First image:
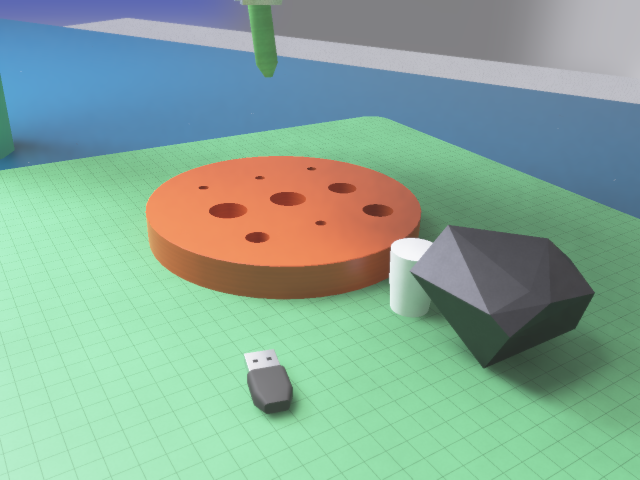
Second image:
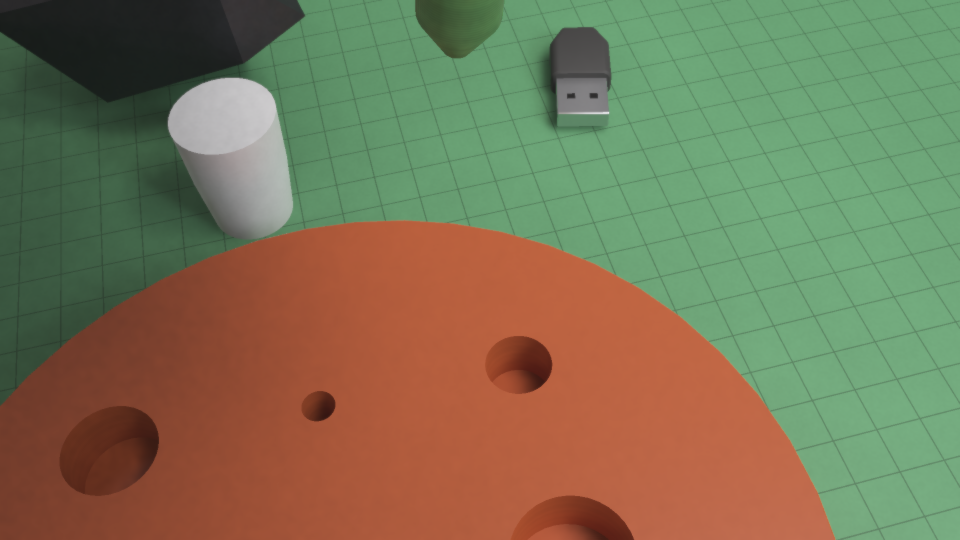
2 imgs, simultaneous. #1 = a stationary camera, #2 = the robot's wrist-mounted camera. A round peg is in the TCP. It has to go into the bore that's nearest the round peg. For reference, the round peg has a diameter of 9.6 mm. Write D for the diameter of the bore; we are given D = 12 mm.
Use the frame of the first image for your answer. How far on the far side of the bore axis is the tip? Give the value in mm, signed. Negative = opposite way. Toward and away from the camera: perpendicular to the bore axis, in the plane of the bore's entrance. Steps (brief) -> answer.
The first image: tip at (268, 77), bore at (257, 237)
The second image: tip at (456, 47), bore at (518, 364)
Let g be the gap along the axis, d the offset away from the first image's camera, and s the offset to the right in the first image
s ≈ 6.0 mm
In the first image it looks 70.3 mm out along the axis: 0.89 g + 0.45 d - 0.01 s = 70.3
In the second image it looks 36.0 mm out along the axis: 0.51 g - 0.84 d + 0.18 s = 36.0
Solving: g = 76.6 mm, d = 4.9 mm
Final answer: +4.9
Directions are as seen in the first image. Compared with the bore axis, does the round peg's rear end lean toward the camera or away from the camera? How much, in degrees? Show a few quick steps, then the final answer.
If it were straight, the round peg would be seen about 78° from end-on
It's seen about 83° from end-on
Its rear end leans 83 - 78 = 5° away from the camera, so its tip points toward the camera
Final answer: away, 5°
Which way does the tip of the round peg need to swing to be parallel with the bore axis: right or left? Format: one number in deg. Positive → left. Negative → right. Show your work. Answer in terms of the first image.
Tip at (268, 77)
20 mm back along its center line: (262, 29)
If it were straight, that would be at (268, 29)
The difference has a component of 6.1 px left
At about 2.36 px/mm, that's 6.1 / 2.36 = 2.6 mm
Its rear end leans asin(2.6 / 20) = 7° that way, so its tip points right
Final answer: +7
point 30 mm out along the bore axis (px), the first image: (256, 179)
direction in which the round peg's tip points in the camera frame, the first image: [0.11, 0.92, 0.37]
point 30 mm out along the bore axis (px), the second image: (518, 264)
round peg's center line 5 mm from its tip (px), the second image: (458, 16)
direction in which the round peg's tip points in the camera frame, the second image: [-0.07, 0.49, 0.87]
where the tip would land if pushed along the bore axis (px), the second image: (479, 380)
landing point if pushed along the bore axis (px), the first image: (269, 232)
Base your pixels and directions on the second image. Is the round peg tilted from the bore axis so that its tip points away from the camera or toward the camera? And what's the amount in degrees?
away, 7°
